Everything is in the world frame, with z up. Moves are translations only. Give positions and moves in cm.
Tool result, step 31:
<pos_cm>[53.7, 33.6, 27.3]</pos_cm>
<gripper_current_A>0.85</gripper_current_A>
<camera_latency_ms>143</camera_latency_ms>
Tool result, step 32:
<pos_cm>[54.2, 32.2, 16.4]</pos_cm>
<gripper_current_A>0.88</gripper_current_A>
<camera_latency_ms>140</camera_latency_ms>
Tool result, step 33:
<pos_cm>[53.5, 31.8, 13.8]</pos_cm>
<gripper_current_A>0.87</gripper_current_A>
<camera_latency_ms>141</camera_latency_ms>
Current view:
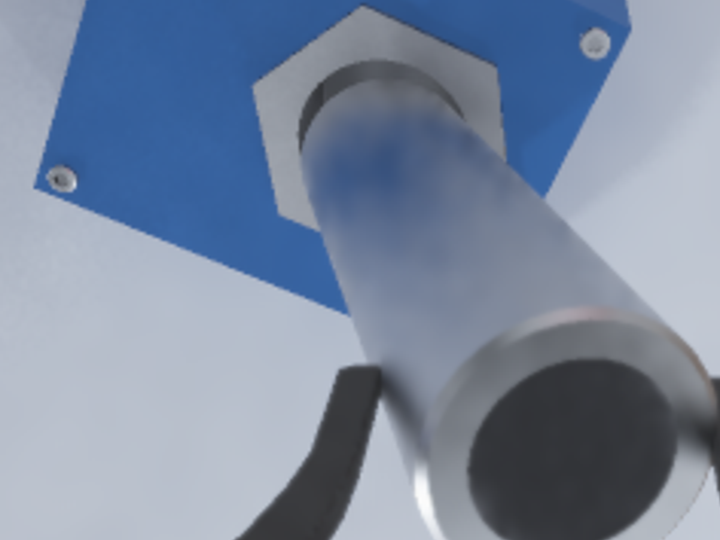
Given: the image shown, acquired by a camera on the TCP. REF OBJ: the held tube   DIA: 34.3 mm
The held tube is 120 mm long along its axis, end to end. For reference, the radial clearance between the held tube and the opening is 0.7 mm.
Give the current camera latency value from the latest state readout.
141 ms
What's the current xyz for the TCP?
[53.5, 31.8, 13.8]
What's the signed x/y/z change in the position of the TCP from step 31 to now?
[-0.2, -1.8, -13.5]
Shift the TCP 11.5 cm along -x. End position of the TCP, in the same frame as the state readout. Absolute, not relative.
[42.0, 31.8, 13.8]
